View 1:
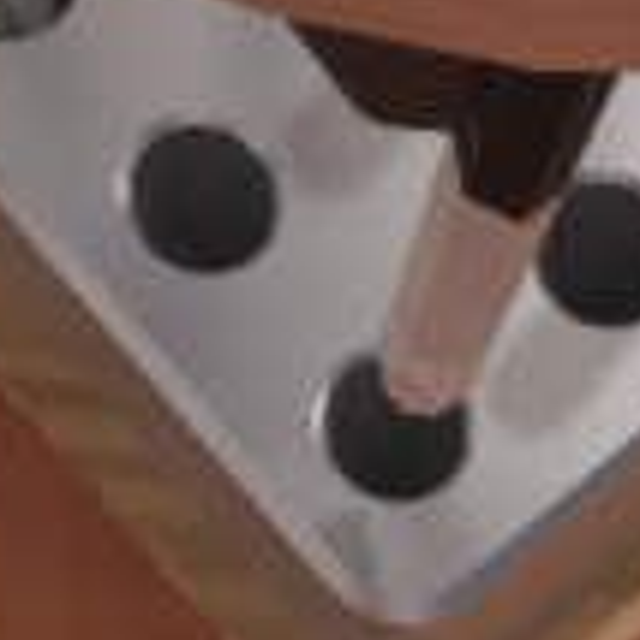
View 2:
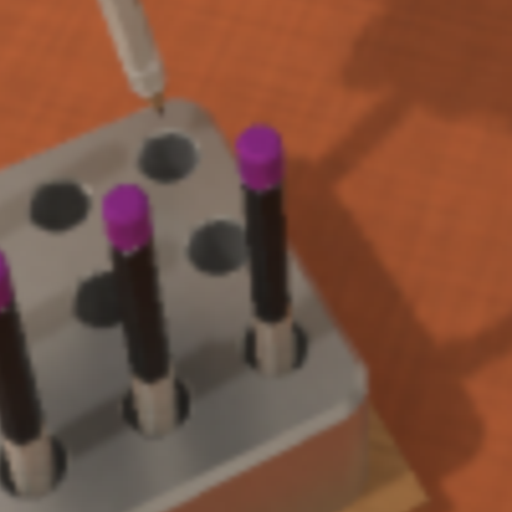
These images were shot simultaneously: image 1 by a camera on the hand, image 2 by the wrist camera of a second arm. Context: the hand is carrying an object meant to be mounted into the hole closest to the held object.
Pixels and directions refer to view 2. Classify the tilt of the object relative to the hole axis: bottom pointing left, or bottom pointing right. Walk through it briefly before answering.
Bottom at (161, 114)
20 mm back along its center line: (135, 42)
If it were straight, that would be at (152, 45)
The difference has a component of 16.8 px left
At about 5.42 px/mm, that's 16.8 / 5.42 = 3.1 mm
Its upper end leans asin(3.1 / 20) = 9° that way, so its bottom points right
Answer: right
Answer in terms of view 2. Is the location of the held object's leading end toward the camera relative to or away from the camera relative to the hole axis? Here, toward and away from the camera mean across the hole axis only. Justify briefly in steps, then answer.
View 2: bottom at (161, 114), hole at (168, 155)
View 1: bottom at (407, 410), hole at (395, 425)
Let g be the gap along the axis, d the offset away from view 2's camera, and s the offset to the right in view 2
s ≈ -0.2 mm
In view 2 it looks 7.9 mm out along the axis: 0.61 g + 0.79 d = 7.9
In view 1 it looks 1.0 mm out along the axis: 0.35 g - 0.89 d - 0.29 s = 1.0
Solving: g = 9.5 mm, d = 2.7 mm
Answer: away
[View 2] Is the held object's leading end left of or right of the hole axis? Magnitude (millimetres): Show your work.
Bottom at (161, 114), hole at (168, 155)
Gap along the axis ≈ 9.5 mm
Pushed straight in, it lands at (165, 145)
Its miss has a component of 1.1 px left
Scale that way ≈ 5.15 px/mm
Offset = 1.1 / 5.15 = 0.2 mm
Answer: left, 0.2 mm
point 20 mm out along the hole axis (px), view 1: (385, 320)
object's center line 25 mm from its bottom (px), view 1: (463, 273)
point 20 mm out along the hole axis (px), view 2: (159, 89)
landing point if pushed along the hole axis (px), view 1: (410, 455)
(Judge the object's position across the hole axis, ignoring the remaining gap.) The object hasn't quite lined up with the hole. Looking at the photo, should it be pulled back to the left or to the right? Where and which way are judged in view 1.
It should be pulled back to the left.
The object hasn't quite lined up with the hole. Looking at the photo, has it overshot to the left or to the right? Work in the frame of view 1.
It has overshot to the right.
